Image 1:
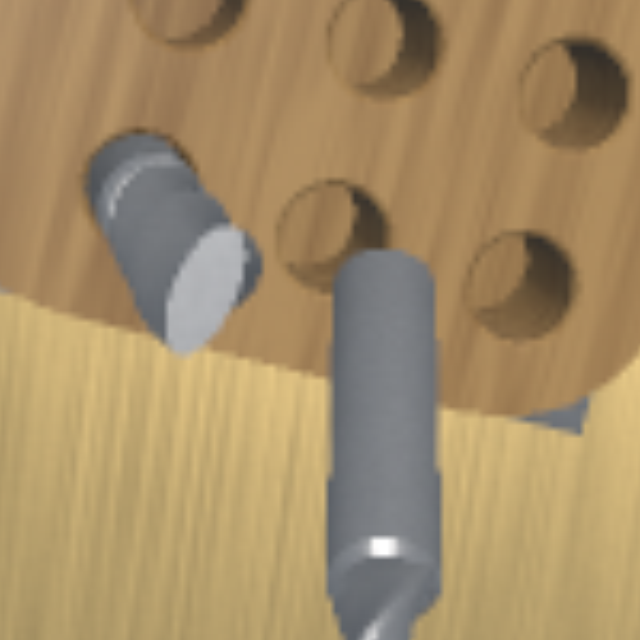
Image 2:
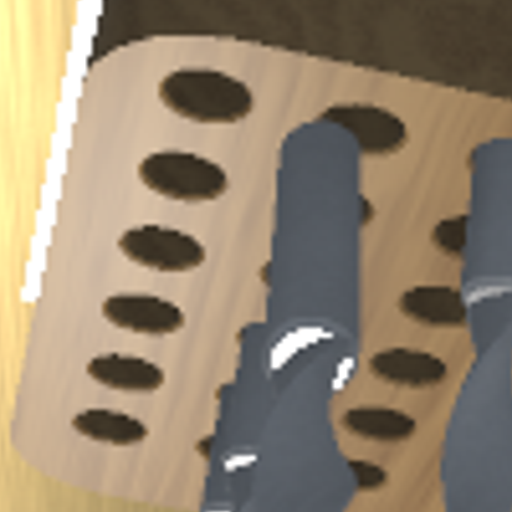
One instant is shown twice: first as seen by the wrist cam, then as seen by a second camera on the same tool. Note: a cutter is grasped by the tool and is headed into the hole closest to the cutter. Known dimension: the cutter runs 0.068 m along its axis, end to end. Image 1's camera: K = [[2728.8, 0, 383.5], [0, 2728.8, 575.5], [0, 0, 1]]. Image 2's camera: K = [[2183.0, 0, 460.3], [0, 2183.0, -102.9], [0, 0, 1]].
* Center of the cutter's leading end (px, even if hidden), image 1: (383, 284)
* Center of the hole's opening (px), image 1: (334, 240)
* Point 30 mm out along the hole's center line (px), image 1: (402, 299)
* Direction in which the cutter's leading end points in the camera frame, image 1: [0.00, -0.66, 0.75]
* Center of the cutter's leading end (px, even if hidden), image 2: (320, 153)
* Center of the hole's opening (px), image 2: (361, 131)
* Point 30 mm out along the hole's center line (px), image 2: (312, 456)
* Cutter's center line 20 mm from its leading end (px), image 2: (314, 282)
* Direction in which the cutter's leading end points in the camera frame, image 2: [-0.04, -0.38, 0.93]
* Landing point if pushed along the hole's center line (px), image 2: (327, 112)
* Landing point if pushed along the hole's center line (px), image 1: (375, 276)
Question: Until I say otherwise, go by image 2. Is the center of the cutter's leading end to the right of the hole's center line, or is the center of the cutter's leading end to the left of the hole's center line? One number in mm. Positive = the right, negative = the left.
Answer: -3.1
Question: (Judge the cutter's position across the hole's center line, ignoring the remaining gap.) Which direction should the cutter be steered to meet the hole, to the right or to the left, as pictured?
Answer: It should be steered to the right.
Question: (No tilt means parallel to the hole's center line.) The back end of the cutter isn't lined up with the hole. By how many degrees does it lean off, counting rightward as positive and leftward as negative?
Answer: +3°
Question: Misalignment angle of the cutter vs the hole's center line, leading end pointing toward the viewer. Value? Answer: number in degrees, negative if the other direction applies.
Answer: -29
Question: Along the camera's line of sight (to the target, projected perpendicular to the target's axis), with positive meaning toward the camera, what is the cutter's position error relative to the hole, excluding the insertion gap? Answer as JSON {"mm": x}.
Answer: {"mm": 2.1}
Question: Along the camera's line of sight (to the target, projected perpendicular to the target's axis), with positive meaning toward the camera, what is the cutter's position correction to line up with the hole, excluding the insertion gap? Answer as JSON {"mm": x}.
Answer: {"mm": -2.1}
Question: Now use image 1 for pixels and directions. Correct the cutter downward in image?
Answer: No
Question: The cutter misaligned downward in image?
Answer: Yes
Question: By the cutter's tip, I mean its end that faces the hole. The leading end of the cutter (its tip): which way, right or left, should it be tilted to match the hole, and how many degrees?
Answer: Left, 7°
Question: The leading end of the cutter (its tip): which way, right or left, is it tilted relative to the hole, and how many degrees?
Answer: Right, 7°
